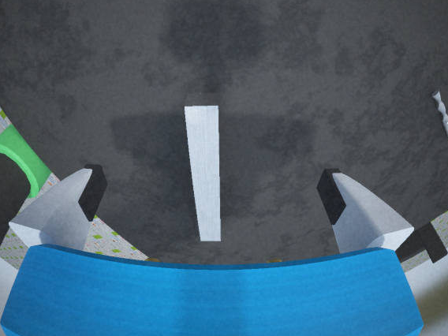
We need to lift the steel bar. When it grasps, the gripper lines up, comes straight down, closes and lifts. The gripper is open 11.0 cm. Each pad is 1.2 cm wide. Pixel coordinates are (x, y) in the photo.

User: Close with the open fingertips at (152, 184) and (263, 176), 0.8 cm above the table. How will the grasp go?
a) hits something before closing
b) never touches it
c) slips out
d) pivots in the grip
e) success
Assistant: e
